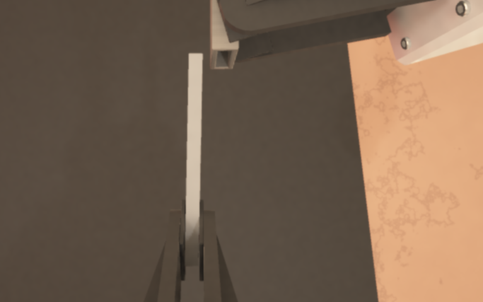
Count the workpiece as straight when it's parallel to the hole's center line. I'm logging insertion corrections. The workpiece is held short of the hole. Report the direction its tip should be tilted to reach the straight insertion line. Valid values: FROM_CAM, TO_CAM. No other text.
FROM_CAM
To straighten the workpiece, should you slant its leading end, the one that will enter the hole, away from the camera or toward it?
away
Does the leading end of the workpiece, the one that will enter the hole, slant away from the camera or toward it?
toward
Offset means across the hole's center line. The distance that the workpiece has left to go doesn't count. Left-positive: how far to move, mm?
-10.1 mm
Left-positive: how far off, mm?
10.1 mm
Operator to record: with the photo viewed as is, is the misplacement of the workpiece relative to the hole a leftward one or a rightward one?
Leftward
